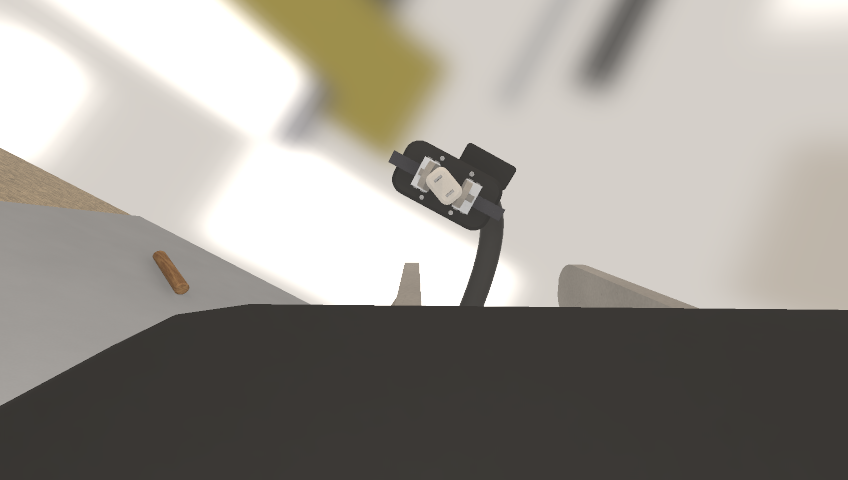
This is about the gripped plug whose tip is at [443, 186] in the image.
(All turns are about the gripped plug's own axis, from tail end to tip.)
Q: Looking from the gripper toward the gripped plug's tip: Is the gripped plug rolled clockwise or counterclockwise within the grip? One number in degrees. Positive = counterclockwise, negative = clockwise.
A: 22
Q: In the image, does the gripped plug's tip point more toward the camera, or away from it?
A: Toward
